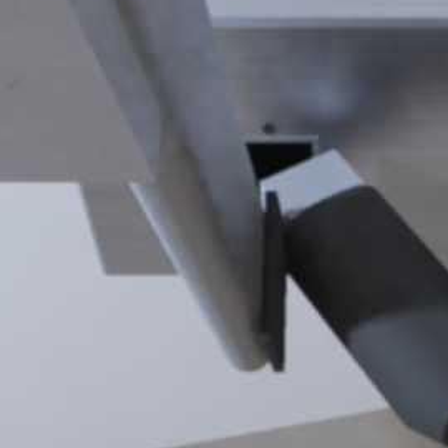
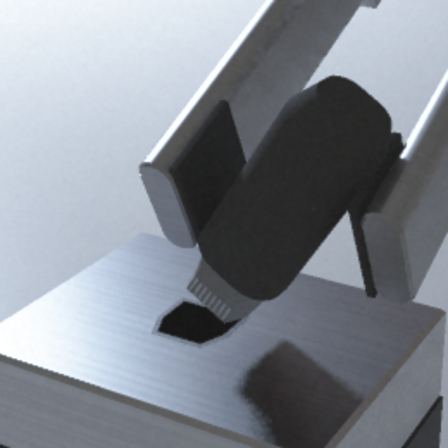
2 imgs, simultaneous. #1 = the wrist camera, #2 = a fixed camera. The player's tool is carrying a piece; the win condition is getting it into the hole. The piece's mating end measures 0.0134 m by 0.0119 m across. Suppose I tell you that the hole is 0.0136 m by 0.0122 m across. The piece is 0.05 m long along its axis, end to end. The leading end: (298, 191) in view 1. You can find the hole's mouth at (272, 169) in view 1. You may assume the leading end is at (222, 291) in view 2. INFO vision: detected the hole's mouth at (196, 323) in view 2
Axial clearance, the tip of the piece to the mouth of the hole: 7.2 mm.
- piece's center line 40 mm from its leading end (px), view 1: (442, 365)
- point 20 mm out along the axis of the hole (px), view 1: (264, 258)
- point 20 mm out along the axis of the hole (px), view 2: (192, 228)
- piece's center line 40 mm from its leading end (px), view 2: (325, 147)
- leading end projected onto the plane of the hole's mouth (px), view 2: (223, 324)
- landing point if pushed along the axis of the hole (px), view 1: (300, 160)

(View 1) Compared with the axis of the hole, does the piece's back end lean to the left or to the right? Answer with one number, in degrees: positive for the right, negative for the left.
+33

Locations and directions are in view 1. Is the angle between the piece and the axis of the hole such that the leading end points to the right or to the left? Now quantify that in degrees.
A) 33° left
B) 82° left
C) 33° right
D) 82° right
A

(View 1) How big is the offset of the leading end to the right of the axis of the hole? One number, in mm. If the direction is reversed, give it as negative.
+4

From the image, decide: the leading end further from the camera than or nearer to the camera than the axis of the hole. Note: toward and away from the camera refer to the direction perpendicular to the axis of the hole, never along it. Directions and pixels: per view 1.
nearer

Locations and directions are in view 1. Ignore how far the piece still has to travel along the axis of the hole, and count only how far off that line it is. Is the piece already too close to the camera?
Yes

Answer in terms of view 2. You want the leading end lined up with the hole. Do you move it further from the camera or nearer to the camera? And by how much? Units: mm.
further, 1 mm
